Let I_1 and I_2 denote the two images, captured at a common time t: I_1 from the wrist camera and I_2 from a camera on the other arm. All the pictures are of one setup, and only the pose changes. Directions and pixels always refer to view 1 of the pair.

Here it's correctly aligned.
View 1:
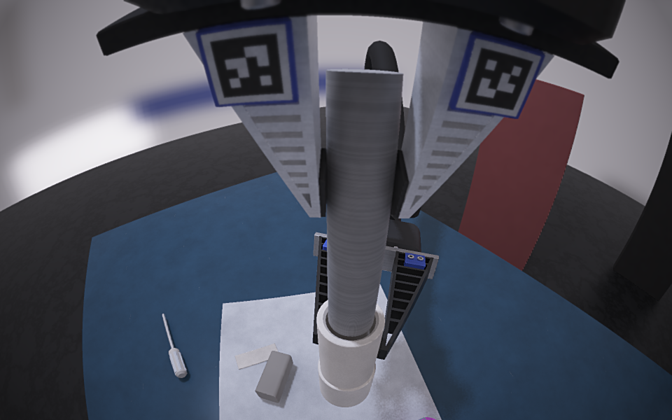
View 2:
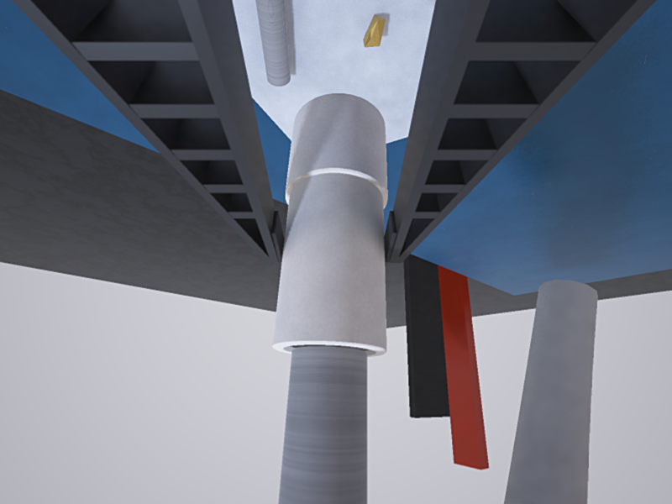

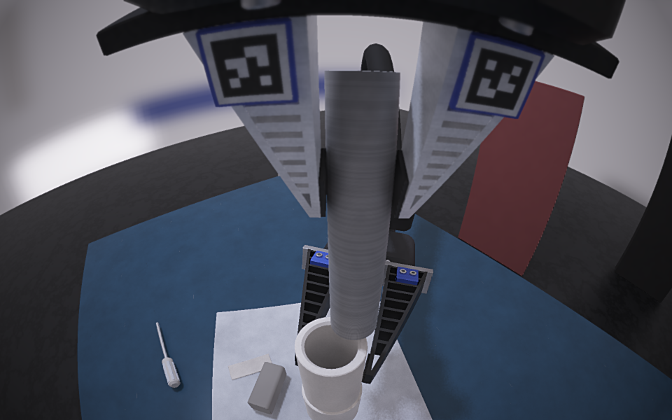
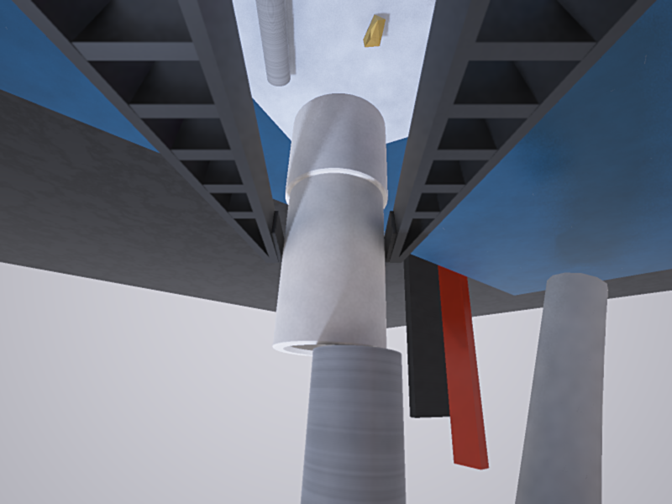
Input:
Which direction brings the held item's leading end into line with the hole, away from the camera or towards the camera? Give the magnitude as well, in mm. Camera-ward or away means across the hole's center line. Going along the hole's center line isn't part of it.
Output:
Towards, 12.3 mm
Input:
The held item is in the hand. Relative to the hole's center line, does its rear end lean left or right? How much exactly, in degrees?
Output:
Left, 0.7°
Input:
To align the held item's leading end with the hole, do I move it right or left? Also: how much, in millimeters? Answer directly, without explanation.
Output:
Left, 9.9 mm
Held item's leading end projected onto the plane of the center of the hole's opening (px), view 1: [353, 323]
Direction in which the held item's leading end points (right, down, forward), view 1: [0.01, 0.87, 0.48]

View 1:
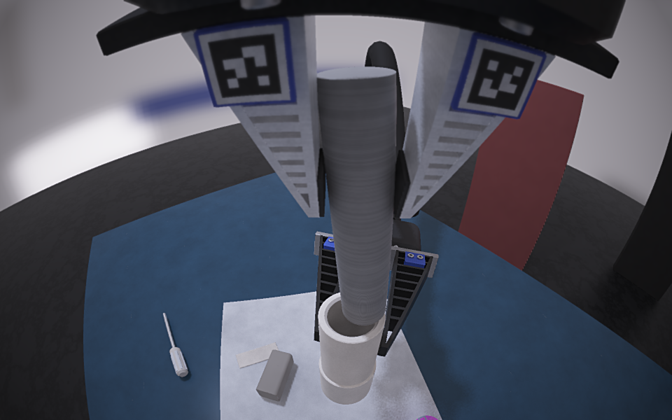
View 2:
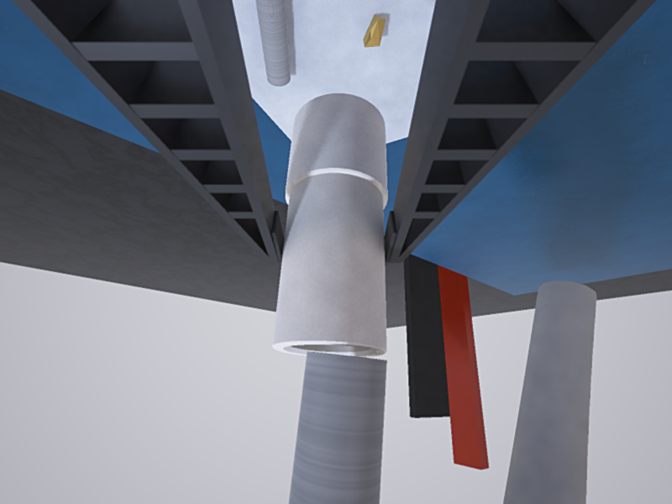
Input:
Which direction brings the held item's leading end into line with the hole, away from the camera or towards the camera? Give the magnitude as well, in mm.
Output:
Towards, 4.8 mm
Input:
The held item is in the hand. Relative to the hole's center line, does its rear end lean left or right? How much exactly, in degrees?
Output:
Left, 4.4°
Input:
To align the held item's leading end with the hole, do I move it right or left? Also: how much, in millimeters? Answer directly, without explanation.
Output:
Left, 5.4 mm
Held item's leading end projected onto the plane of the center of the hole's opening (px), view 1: [363, 308]
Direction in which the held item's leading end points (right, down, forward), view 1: [0.08, 0.80, 0.60]

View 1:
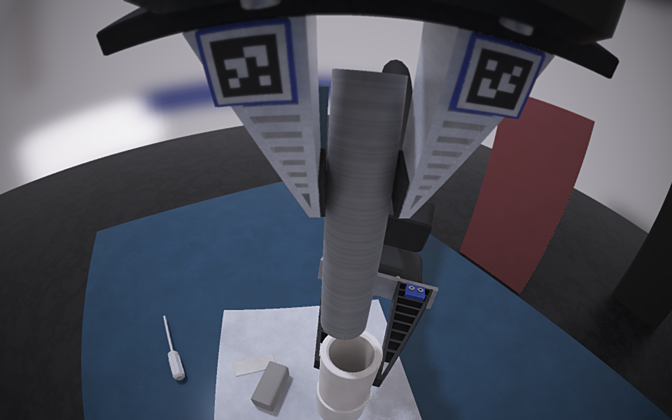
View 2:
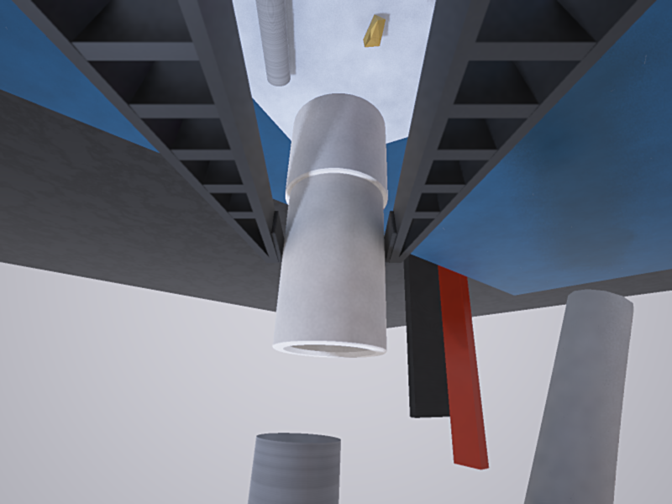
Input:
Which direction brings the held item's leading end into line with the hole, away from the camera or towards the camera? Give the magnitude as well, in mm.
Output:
Towards, 2.6 mm
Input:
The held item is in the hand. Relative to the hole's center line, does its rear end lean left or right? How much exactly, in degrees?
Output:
Left, 0.4°
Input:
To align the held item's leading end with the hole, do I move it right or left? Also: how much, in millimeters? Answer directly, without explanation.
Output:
Right, 6.6 mm
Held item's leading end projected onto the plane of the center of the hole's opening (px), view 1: [340, 345]
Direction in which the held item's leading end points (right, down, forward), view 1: [-0.06, 0.87, 0.49]

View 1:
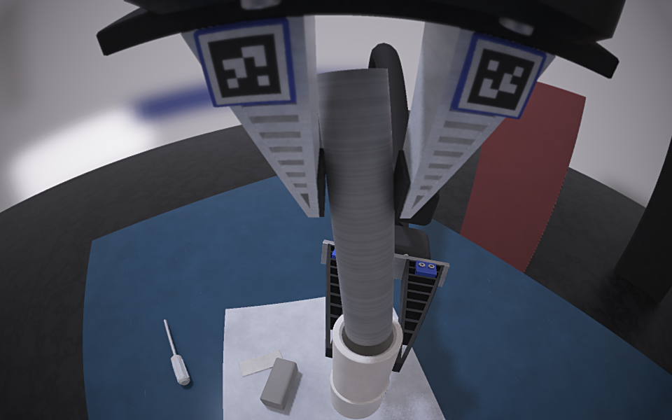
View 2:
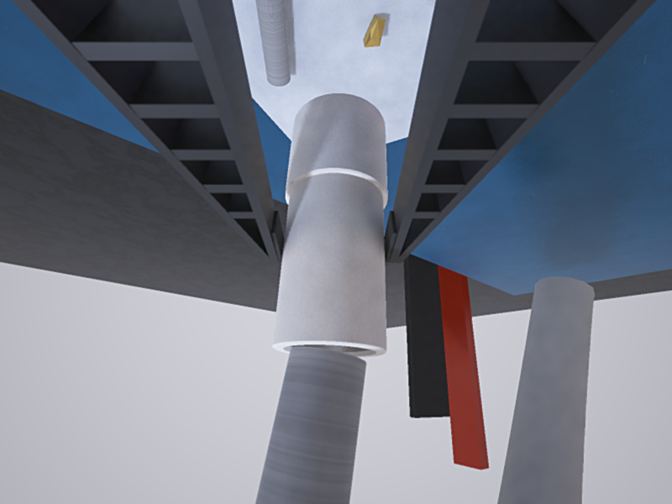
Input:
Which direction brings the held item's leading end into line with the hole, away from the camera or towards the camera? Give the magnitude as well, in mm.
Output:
Towards, 1.9 mm
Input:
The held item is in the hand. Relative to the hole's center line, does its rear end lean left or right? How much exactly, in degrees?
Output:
Left, 7.3°
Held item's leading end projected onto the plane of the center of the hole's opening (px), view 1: [368, 329]
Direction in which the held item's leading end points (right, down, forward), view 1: [0.10, 0.90, 0.43]

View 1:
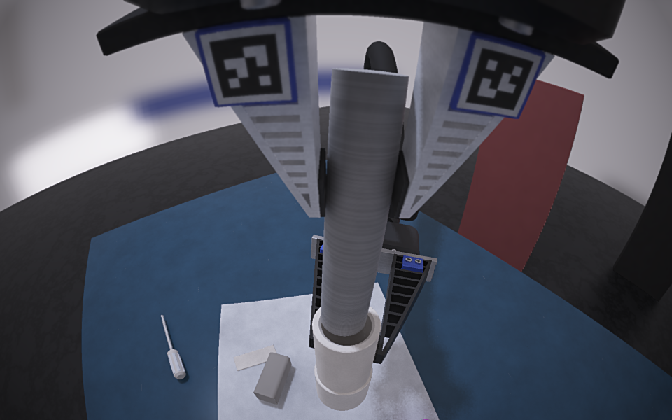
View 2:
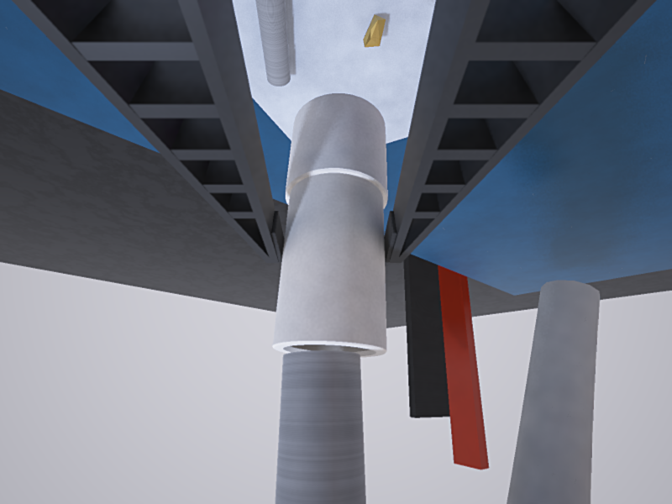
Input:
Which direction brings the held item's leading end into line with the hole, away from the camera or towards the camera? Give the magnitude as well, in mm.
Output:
Towards, 2.2 mm
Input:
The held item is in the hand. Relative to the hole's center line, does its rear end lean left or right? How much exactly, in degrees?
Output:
Right, 2.8°
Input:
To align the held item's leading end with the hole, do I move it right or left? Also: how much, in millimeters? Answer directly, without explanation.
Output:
Right, 1.7 mm
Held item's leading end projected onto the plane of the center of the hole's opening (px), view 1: [343, 319]
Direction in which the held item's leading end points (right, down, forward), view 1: [-0.06, 0.85, 0.52]
